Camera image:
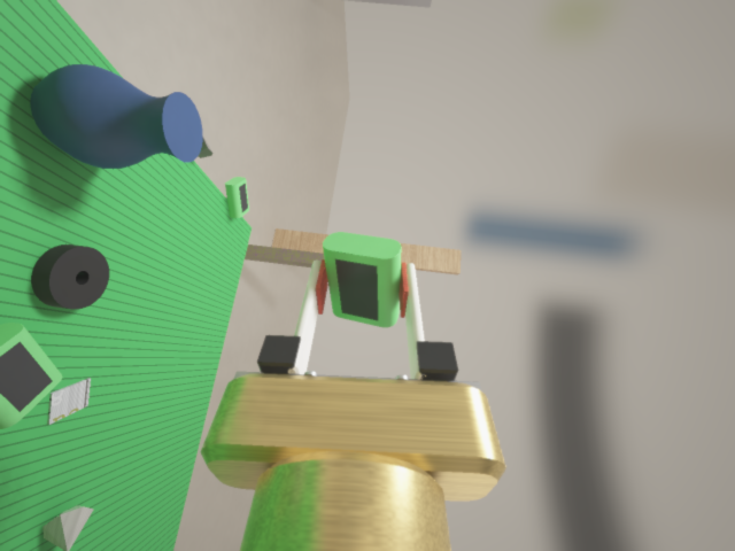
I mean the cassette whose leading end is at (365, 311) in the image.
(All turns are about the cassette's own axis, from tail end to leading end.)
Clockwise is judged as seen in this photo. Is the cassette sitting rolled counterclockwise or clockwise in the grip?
Clockwise
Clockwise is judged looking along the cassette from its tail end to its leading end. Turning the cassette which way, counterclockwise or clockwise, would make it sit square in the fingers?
Counterclockwise
